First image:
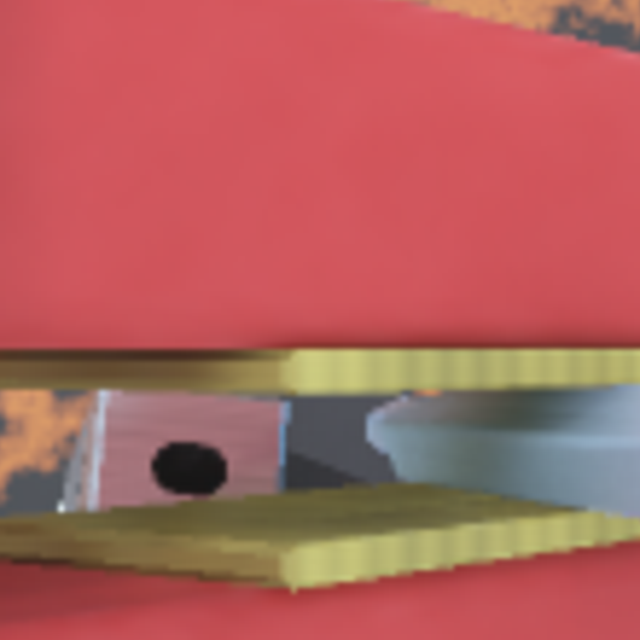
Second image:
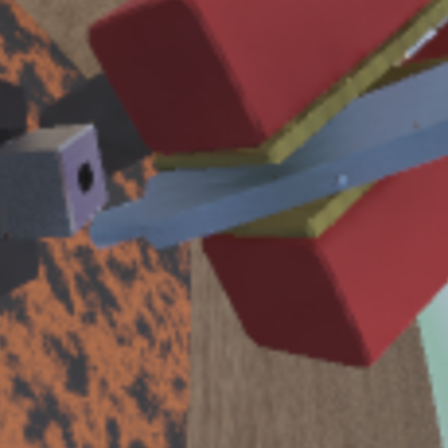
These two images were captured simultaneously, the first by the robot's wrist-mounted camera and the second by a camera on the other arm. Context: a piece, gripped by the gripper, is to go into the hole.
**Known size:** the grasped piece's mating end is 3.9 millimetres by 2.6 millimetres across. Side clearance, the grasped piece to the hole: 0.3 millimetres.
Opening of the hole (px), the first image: [189, 469]
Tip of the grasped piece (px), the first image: [395, 424]
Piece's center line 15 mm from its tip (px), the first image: [505, 434]
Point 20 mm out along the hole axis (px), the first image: [249, 369]
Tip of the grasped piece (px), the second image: [98, 231]
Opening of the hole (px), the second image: [85, 177]
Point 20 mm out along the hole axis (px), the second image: [262, 162]
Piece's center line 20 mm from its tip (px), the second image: [275, 171]
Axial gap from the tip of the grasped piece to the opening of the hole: 5 mm
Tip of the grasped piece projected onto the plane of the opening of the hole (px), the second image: [52, 234]
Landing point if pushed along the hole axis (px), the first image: [375, 446]

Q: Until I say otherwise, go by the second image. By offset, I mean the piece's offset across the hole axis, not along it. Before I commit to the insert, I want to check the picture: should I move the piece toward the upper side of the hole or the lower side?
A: Move it toward the upper side in the picture.

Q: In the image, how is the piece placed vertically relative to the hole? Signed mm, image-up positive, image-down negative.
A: -6 mm

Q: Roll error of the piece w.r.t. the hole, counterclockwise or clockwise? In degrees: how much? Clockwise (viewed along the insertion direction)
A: 30.1 deg counterclockwise

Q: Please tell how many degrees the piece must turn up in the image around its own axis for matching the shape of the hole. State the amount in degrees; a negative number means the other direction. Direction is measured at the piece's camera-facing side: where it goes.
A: 30.1

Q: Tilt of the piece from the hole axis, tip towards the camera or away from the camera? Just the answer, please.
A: Away

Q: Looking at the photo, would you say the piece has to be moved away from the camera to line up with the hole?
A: Yes

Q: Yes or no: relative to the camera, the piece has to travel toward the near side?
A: No

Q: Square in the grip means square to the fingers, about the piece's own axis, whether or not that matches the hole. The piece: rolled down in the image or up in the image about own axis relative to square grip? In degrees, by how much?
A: 21.9 deg down
